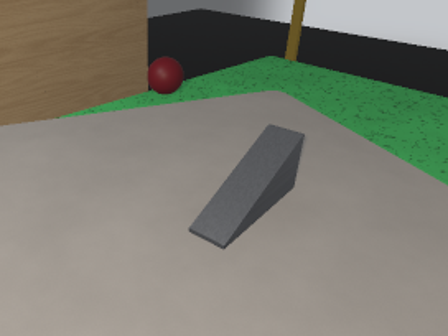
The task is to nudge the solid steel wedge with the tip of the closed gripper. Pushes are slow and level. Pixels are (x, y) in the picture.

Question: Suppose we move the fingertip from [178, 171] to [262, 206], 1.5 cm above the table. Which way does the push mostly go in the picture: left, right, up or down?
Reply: right

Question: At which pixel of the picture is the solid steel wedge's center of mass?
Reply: [257, 182]

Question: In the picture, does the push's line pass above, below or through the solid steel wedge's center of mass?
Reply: Below it

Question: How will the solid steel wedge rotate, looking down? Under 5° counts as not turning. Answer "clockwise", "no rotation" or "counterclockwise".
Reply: counterclockwise
